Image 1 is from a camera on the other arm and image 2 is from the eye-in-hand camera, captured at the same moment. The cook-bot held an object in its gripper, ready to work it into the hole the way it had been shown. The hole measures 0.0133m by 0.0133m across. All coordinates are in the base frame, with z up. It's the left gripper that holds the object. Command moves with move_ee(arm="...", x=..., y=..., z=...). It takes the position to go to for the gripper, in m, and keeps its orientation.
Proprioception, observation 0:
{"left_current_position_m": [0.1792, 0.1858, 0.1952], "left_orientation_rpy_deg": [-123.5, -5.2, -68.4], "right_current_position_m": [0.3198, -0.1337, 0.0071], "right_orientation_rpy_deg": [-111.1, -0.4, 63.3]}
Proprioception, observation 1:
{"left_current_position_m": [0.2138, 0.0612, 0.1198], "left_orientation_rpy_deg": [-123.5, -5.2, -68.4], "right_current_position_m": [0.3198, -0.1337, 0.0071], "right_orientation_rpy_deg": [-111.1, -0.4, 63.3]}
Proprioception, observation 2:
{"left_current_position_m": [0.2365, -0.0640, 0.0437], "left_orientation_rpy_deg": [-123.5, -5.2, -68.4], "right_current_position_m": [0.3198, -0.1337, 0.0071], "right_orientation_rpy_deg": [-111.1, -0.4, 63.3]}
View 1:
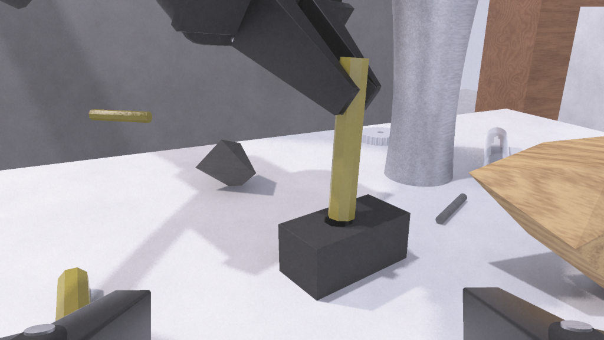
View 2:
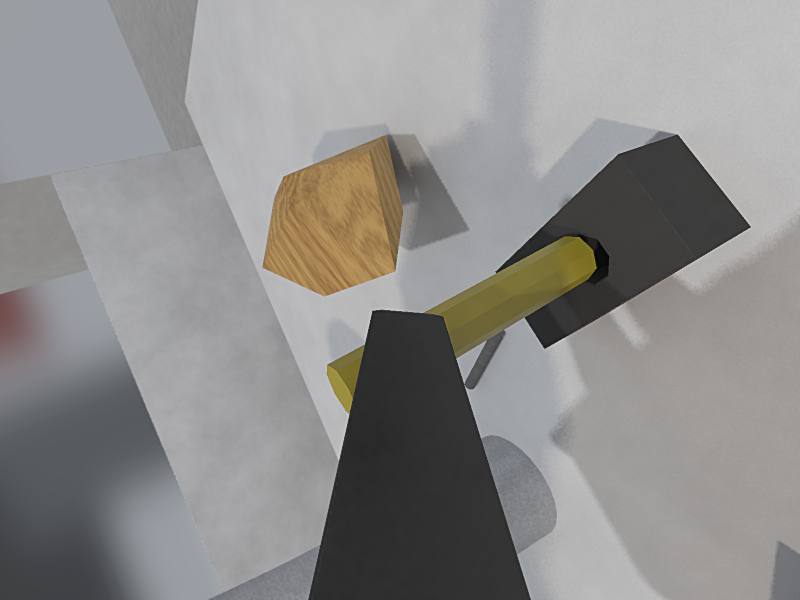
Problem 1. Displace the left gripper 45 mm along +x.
move_ee(arm="left", x=0.2815, y=-0.0640, z=0.0437)

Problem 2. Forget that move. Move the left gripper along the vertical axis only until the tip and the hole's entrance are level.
move_ee(arm="left", x=0.2365, y=-0.0640, z=0.0411)
